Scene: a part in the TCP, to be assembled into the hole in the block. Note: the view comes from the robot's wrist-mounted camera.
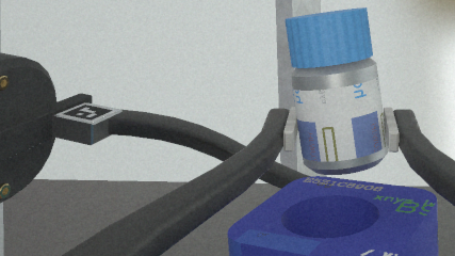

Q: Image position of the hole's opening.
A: (330, 215)
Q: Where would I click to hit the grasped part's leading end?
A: (346, 163)
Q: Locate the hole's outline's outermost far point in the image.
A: (330, 195)
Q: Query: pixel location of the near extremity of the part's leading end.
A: (347, 173)
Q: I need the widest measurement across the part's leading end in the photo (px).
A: 69
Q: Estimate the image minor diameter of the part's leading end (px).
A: 19
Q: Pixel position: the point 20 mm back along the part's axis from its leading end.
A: (336, 86)
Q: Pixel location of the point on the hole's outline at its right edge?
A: (379, 212)
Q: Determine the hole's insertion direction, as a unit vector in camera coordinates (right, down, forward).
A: [0.05, 0.99, 0.14]
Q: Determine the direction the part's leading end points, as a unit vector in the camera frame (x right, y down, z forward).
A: [0.14, 0.99, 0.07]
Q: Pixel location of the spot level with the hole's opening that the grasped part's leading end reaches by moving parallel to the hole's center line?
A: (349, 207)
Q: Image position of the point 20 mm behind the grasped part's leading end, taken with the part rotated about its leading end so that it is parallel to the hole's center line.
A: (343, 86)
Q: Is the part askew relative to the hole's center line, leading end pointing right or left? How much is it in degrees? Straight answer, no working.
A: 5 degrees right
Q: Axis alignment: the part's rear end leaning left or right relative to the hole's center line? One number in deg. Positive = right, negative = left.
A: -5
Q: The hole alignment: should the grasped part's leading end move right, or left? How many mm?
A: 5 mm left
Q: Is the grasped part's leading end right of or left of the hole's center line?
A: right
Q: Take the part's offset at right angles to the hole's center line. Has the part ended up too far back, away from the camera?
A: Yes
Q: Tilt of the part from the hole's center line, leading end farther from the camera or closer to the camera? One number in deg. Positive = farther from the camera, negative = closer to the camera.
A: -4
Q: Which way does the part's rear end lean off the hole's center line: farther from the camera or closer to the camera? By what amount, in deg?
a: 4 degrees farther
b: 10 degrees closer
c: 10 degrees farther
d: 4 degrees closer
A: a
